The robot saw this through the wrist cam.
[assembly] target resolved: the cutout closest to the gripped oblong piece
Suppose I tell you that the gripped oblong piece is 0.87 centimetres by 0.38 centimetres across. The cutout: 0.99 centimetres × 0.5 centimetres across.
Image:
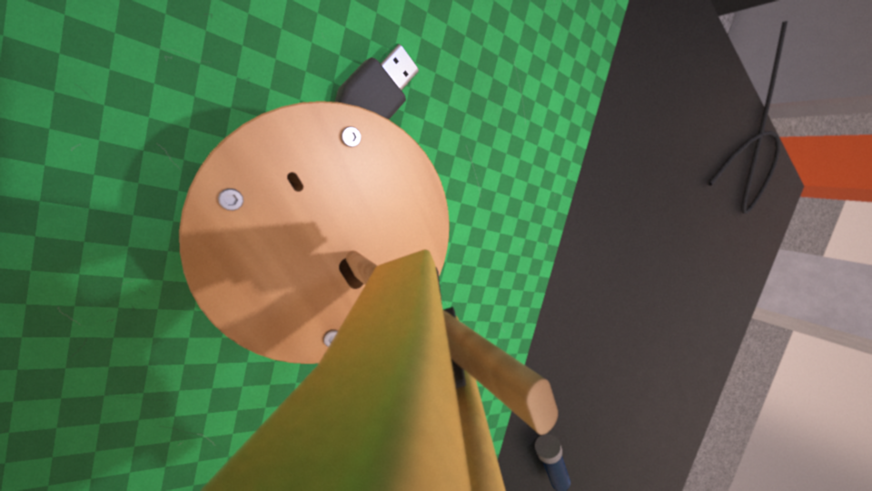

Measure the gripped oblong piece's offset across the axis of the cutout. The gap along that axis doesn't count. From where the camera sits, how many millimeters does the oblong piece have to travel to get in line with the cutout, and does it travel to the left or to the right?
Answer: 1 mm, to the left
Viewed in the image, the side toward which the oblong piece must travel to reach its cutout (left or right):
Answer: Left
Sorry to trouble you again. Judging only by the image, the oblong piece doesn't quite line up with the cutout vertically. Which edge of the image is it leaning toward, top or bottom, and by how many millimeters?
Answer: Top, 2 mm
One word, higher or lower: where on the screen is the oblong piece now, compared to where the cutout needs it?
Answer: higher
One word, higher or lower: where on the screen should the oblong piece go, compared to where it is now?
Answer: lower
